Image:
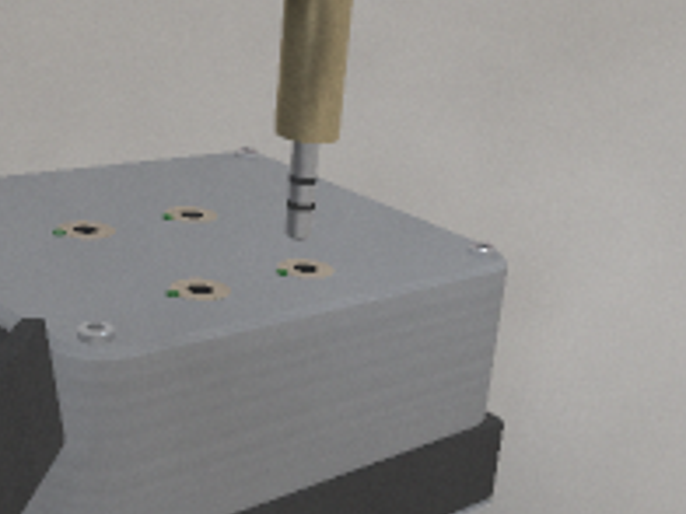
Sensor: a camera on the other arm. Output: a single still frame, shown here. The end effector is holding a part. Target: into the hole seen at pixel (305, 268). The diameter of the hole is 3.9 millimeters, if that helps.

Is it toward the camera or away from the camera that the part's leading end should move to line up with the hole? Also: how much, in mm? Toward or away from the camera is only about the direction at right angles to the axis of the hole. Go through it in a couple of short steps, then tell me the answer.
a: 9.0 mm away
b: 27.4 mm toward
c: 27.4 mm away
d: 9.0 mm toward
Tip at (297, 237), hole at (305, 268)
Gap along the axis ≈ 13.9 mm
Pushed straight in, it lands at (289, 334)
Its miss has a component of 66.7 px toward the camera
Scale that way ≈ 2.43 px/mm
Offset = 66.7 / 2.43 = 27.4 mm
=> c
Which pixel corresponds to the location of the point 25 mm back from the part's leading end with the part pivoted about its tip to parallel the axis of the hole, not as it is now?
(314, 46)
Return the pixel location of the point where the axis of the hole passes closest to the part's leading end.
(313, 182)
